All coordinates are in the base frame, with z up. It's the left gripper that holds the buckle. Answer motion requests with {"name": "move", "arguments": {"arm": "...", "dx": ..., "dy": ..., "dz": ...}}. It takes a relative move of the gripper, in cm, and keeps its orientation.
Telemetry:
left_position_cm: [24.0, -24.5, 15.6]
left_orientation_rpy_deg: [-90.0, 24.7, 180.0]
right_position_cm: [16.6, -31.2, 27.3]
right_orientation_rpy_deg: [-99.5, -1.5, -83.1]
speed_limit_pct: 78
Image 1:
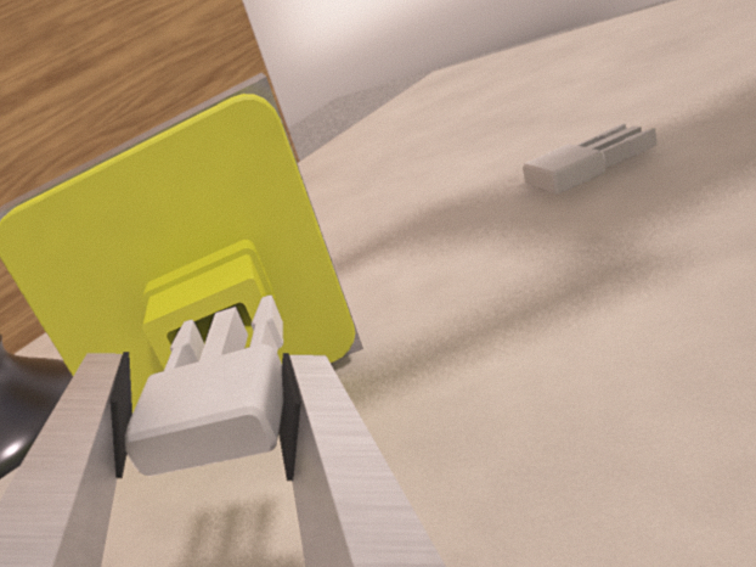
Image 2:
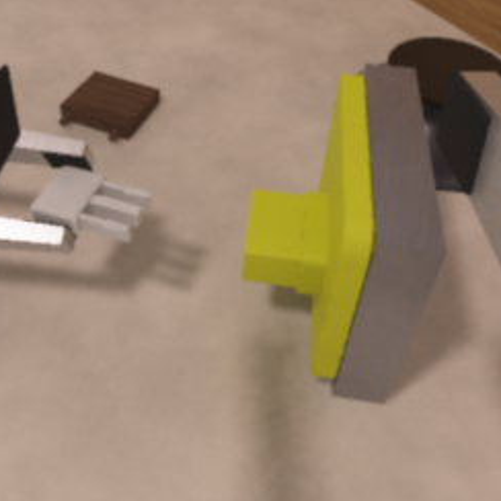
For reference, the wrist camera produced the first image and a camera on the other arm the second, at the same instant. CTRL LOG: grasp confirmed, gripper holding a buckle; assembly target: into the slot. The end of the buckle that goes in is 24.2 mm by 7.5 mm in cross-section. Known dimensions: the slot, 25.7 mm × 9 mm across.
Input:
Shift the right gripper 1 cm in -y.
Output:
{"name": "move", "arguments": {"arm": "right", "dx": 0.0, "dy": -1.0, "dz": 0.0}}
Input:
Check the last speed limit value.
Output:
78%
